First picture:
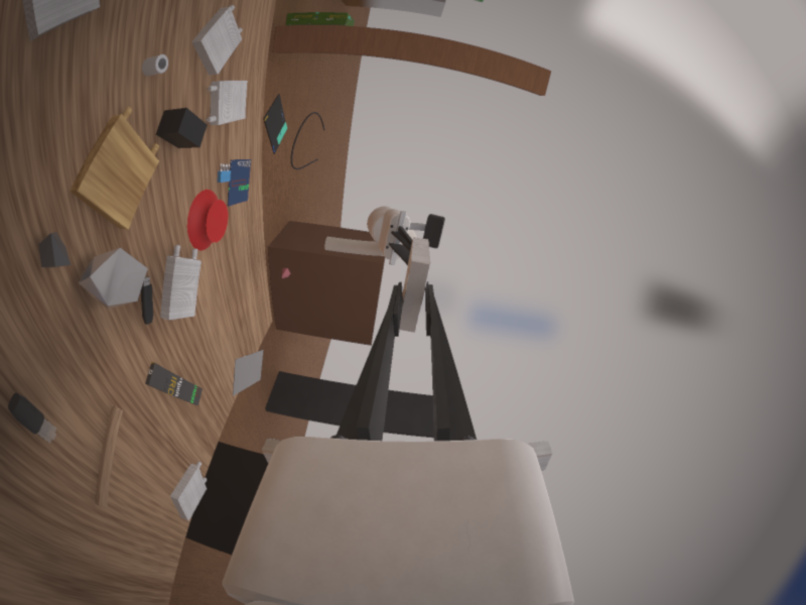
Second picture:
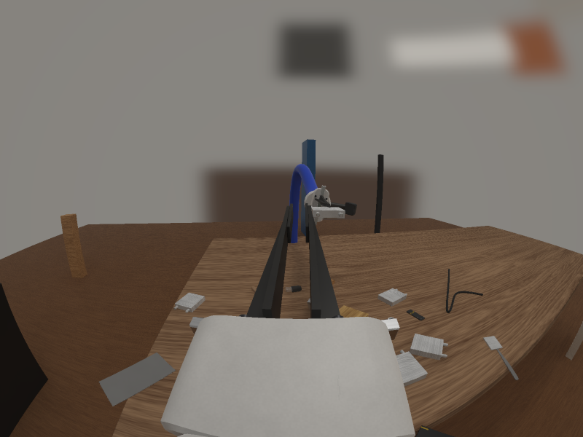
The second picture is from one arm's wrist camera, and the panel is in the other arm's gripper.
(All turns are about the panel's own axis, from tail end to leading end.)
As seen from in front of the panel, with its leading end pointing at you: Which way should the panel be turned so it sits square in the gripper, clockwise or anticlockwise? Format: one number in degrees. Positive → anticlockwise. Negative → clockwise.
-12
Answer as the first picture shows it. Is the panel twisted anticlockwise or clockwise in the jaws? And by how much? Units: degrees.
Clockwise, 12°
